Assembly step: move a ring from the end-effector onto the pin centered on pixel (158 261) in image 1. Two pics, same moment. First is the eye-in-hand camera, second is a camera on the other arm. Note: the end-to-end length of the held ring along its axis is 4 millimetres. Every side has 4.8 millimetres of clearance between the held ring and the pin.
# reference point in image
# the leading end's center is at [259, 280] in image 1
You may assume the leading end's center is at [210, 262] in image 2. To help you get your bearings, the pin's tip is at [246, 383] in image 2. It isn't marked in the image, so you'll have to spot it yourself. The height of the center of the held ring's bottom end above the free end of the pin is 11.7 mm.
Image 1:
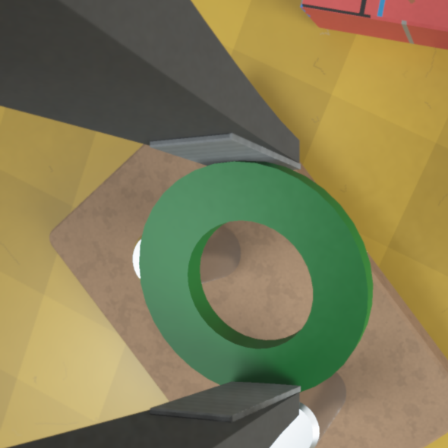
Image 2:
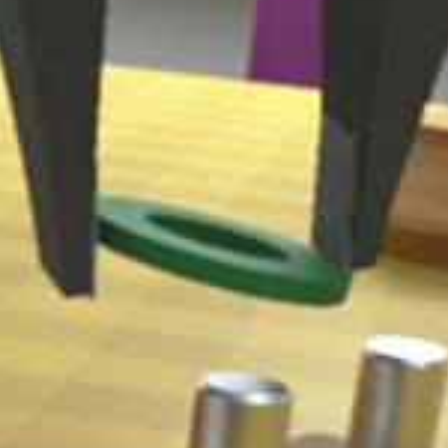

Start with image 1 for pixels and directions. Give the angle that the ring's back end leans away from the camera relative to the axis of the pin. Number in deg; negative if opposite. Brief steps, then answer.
Leading end at [259, 280]
10 mm back along its center line: [232, 298]
If it were straight, that would be at [233, 289]
The difference has a component of 3.8 px away from the camera
At about 5.61 px/mm, that's 3.8 / 5.61 = 0.7 mm
Its back end leans asin(0.7 / 10) = 4° that way, so its leading end points toward the camera
Final answer: 4
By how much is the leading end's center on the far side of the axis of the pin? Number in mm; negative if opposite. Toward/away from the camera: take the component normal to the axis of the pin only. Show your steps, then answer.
Image 1: leading end at [259, 280], pin at [158, 261]
Image 2: leading end at [210, 262], pin at [246, 383]
Let g be the gap along the axis, d the offset away from image 1's camera, and s the offset downward in image 1
s ≈ 8.2 mm
In image 1 it looks -15.7 mm out along the axis: 0.57 g + 0.82 d - 0.05 s = -15.7
In image 2 it looks 17.6 mm out along the axis: 0.97 g - 0.19 d + 0.13 s = 17.6
Solving: g = 11.8 mm, d = -26.8 mm
Final answer: -26.8
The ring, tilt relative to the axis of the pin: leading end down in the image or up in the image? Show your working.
Leading end at [259, 280]
10 mm back along its center line: [232, 298]
If it were straight, that would be at [233, 289]
The difference has a component of 8.4 px down in the image
At about 6.09 px/mm, that's 8.4 / 6.09 = 1.4 mm
Its back end leans asin(1.4 / 10) = 8° that way, so its leading end points up in the image
Final answer: Up
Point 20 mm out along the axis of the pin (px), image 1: [88, 273]
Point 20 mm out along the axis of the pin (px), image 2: [267, 243]
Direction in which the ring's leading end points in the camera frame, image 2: [-0.25, 0.90, 0.37]
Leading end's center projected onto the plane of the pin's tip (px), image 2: [200, 337]
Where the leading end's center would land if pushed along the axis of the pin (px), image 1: [283, 272]
